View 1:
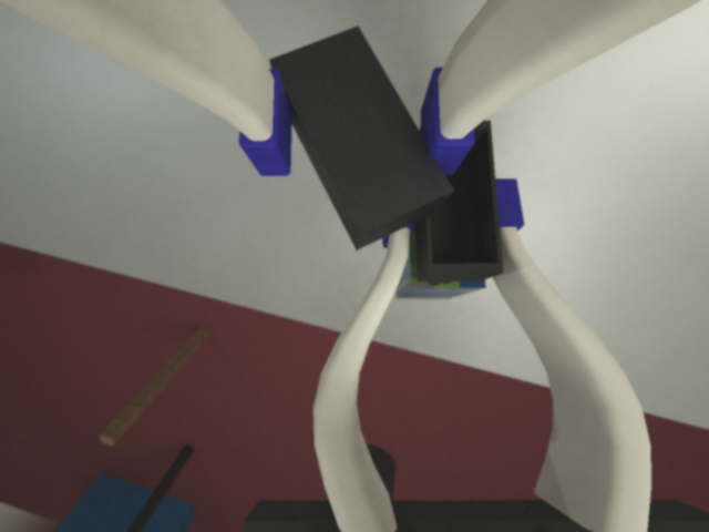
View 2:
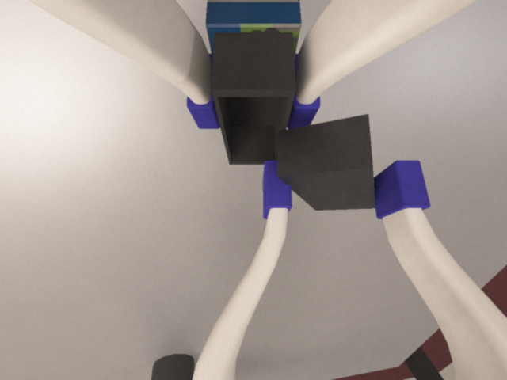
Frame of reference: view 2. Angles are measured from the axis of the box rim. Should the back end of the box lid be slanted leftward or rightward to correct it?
It should be slanted rightward.
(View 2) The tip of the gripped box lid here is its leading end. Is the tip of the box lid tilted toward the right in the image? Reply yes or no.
yes
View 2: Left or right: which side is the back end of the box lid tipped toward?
Left
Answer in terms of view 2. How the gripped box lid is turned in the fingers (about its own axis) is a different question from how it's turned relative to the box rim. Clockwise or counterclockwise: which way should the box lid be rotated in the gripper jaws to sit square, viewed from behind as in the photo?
Clockwise
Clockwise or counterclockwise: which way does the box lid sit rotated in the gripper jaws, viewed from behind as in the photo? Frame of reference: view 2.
Counterclockwise
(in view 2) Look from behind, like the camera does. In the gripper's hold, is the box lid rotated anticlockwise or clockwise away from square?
It's rotated anticlockwise by 26 degrees.
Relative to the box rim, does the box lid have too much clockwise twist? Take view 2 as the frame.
No.
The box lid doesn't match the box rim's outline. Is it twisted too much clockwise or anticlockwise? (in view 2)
anticlockwise
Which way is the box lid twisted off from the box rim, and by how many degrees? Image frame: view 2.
Counterclockwise, 26°
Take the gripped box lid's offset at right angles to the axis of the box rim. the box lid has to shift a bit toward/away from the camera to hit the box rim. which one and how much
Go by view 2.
toward, 18 mm
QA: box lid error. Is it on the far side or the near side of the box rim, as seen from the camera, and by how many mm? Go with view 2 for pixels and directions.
Far side, 18 mm
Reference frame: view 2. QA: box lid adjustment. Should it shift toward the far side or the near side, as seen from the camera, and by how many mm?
Near side, 18 mm
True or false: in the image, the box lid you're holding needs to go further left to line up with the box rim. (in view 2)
True
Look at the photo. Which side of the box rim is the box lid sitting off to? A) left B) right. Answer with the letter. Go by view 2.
B
